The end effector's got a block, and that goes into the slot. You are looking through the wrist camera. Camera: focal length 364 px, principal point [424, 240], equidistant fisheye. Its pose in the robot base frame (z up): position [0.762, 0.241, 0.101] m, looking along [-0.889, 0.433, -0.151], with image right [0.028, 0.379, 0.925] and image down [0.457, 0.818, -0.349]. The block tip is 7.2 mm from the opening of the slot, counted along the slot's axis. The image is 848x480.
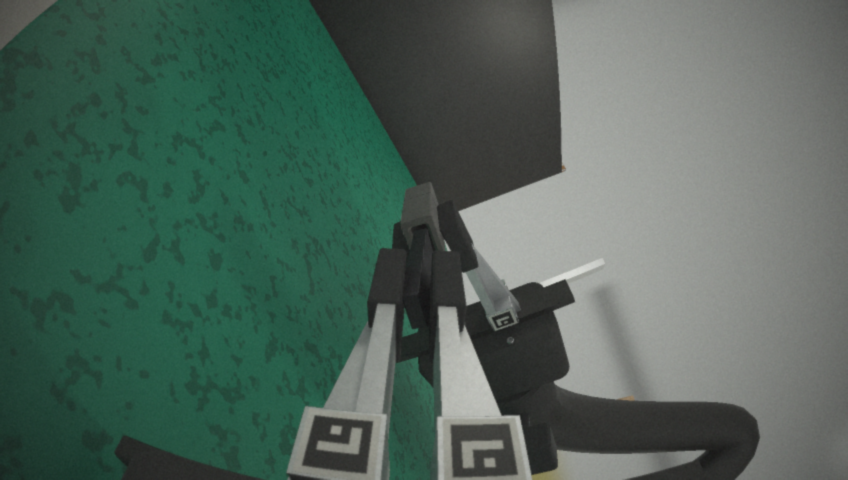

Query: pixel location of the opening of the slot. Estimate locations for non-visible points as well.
[423, 241]
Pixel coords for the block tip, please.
[424, 243]
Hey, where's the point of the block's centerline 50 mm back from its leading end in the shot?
[416, 304]
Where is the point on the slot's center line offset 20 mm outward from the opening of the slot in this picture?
[422, 263]
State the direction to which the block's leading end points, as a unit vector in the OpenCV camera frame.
[0.05, -0.40, 0.92]
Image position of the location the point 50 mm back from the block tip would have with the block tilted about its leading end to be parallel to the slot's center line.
[422, 313]
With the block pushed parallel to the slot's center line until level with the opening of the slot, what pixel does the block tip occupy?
[424, 236]
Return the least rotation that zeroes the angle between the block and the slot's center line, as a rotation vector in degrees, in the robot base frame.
[0, -1, 5]
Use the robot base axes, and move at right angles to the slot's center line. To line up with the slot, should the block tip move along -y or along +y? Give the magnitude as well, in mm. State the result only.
+y, 2 mm
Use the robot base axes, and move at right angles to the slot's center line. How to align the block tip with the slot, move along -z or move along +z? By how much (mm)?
-z, 1 mm
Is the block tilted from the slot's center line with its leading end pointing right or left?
right
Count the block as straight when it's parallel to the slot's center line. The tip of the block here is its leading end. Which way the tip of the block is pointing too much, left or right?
It points too much to the right.
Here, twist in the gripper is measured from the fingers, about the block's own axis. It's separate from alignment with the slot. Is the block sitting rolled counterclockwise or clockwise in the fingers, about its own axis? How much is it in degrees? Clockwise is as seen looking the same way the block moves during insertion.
counterclockwise, 17°
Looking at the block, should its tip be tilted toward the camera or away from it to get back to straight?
toward
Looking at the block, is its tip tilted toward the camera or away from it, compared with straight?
away
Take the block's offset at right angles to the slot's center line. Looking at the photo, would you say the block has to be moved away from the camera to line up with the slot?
Yes
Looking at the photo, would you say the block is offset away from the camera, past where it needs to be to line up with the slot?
No
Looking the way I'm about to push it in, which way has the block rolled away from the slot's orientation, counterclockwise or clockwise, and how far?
Clockwise, 4°.
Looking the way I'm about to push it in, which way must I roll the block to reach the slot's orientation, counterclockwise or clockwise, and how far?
Counterclockwise, 4°.
